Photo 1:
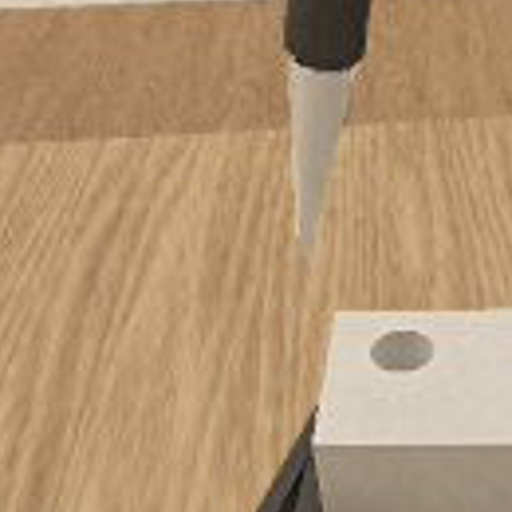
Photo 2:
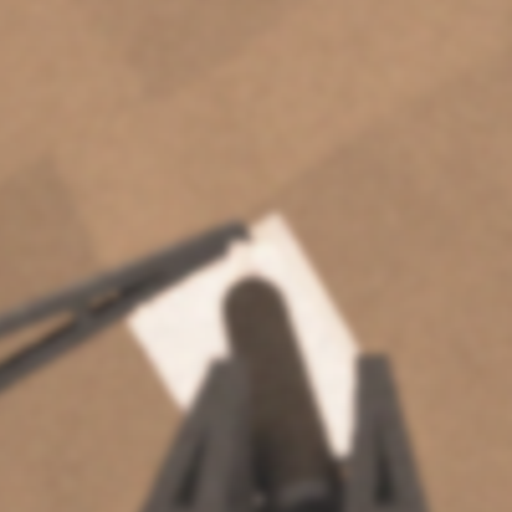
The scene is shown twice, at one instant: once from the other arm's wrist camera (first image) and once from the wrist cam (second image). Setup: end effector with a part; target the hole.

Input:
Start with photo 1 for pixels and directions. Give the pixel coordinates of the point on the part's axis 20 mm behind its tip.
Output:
(318, 100)

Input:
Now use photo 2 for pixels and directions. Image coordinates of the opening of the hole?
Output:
(255, 319)

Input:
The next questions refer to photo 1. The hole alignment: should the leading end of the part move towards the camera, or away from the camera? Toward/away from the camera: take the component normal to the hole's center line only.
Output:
towards

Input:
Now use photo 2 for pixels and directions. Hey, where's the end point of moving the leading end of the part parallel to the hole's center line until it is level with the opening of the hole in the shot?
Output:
(241, 238)

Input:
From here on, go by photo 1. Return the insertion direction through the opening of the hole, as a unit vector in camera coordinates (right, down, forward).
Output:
[0.01, 0.73, 0.69]

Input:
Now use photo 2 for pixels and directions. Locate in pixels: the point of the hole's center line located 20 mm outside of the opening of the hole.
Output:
(248, 343)

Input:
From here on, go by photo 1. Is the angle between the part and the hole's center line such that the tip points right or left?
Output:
left

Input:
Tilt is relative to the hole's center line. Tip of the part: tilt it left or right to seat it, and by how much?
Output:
Right by 11°

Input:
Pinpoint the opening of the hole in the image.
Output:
(402, 351)

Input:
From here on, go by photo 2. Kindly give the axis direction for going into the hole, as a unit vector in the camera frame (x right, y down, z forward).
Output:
[-0.04, -0.17, 0.98]

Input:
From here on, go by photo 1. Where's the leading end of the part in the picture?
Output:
(303, 253)

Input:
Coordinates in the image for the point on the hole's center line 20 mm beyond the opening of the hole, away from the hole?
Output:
(387, 209)

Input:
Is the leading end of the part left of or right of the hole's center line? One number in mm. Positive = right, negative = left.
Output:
-9.6

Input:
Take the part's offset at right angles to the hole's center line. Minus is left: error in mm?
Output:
-9.6 mm

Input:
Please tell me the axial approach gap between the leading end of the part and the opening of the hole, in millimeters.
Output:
10.9

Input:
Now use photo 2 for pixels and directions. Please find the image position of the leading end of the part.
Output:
(237, 247)

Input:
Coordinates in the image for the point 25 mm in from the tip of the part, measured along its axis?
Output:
(252, 304)

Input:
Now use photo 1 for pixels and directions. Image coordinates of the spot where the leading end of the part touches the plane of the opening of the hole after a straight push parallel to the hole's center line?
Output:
(314, 327)

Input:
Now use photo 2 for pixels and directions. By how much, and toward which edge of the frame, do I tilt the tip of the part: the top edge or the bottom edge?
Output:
9° toward the bottom edge

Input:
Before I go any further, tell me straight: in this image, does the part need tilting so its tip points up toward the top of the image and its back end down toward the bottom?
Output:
No

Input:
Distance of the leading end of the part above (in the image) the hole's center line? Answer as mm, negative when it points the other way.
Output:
11.2

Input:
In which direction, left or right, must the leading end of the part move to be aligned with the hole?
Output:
right

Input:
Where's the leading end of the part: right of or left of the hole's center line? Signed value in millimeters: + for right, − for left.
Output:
-1.6
